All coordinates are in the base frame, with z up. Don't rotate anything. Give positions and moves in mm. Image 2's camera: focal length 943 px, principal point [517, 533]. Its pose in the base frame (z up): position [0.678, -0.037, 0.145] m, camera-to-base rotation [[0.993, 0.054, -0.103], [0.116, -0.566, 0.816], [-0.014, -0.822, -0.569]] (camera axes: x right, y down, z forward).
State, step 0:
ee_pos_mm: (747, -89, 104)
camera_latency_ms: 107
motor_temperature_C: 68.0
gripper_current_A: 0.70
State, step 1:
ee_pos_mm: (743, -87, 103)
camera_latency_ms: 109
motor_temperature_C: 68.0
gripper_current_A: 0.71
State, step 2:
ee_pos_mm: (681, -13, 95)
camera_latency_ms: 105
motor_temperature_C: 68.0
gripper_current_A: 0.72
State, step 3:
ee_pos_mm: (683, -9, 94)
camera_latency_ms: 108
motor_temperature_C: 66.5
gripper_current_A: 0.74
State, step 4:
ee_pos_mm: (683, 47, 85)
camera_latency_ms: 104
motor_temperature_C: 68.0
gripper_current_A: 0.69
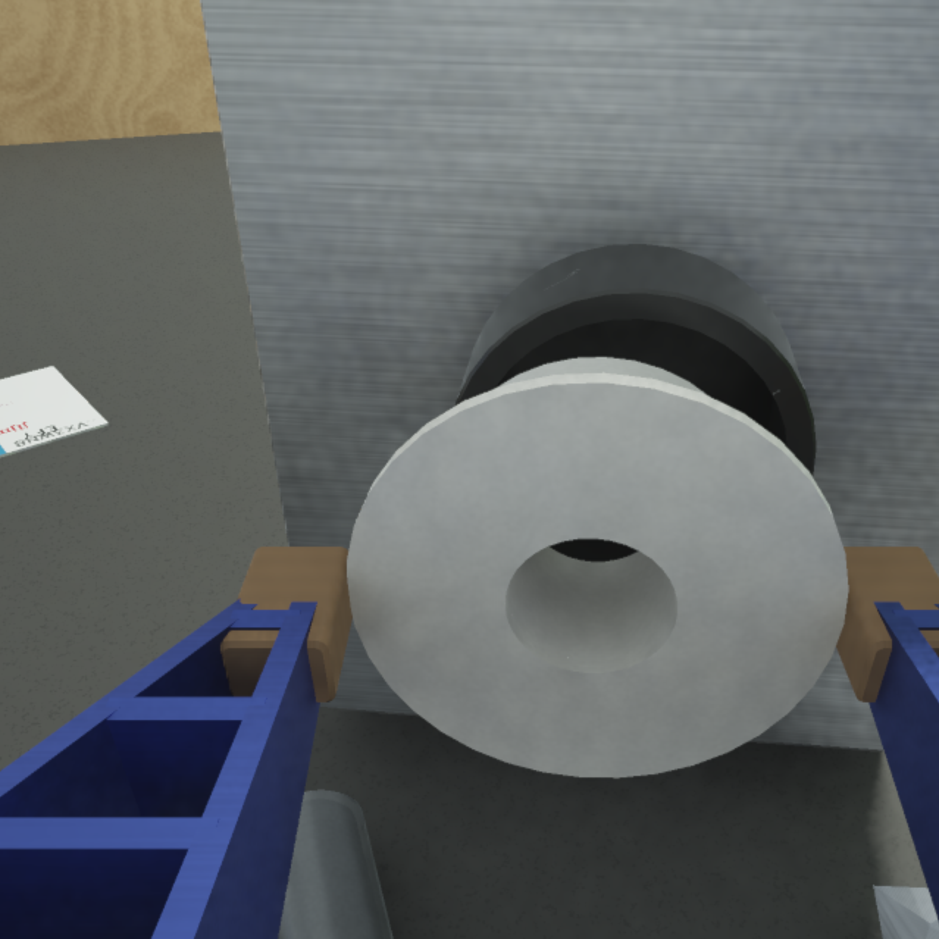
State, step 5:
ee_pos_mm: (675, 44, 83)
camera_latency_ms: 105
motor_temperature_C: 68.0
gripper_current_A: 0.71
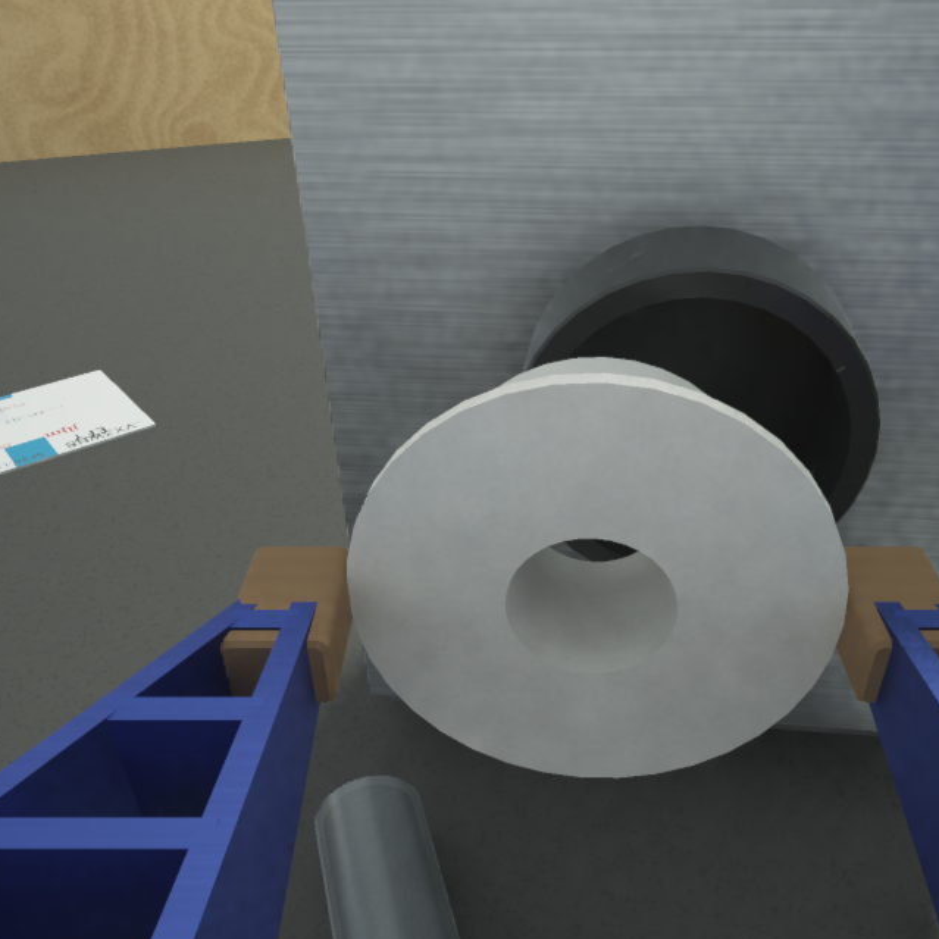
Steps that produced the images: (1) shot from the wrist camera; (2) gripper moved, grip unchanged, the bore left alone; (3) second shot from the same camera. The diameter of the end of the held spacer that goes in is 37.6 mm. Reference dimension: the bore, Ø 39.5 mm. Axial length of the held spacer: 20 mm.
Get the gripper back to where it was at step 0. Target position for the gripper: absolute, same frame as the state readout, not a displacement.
(747, -89, 104)
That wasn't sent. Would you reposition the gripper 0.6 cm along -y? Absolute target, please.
(675, 38, 83)
